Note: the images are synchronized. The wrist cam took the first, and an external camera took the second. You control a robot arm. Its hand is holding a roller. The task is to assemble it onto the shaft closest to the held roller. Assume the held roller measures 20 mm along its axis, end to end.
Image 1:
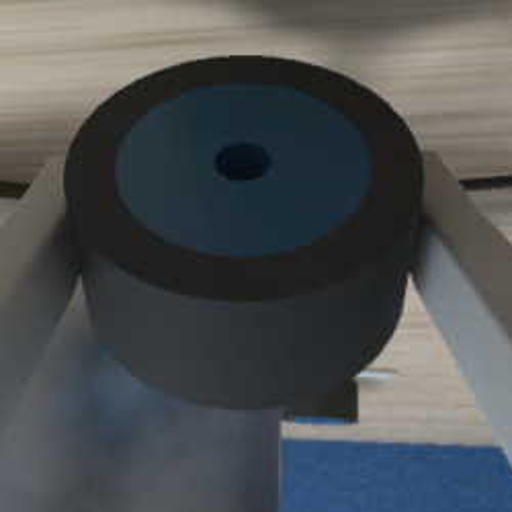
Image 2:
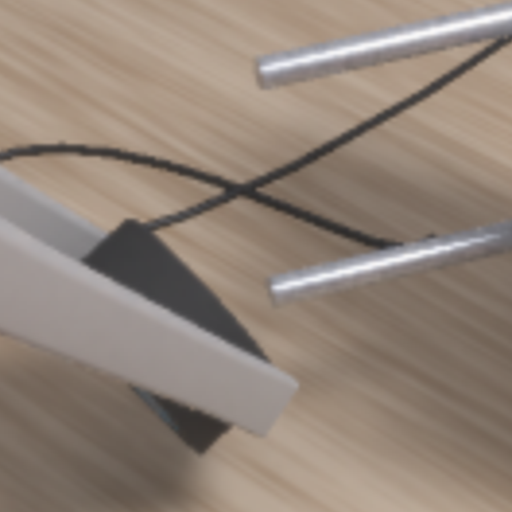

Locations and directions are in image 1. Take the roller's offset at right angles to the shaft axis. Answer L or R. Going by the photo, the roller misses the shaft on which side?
R

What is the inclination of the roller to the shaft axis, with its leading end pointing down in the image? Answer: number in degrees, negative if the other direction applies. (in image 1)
28

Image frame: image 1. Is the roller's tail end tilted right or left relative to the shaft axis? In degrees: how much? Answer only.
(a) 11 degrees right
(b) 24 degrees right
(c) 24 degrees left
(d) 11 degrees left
d

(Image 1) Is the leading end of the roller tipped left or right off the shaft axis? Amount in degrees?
Right, 11 degrees
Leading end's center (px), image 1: (243, 275)
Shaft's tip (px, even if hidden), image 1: (211, 288)
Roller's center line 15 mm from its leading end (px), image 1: (242, 191)
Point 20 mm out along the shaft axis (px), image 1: (242, 253)
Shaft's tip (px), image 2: (271, 292)
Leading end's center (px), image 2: (205, 298)
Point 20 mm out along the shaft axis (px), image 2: (165, 317)
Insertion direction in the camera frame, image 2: [0.96, -0.23, 0.18]
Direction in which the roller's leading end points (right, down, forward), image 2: [0.73, -0.68, 0.05]
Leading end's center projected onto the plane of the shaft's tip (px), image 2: (267, 283)
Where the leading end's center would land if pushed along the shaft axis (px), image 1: (225, 294)

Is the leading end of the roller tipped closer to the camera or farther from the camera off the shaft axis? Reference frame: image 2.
Closer

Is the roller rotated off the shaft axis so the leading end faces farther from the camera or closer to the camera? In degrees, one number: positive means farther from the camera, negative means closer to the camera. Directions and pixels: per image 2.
-6

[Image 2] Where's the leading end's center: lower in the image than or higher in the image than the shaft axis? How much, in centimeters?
Higher, 0.18 cm
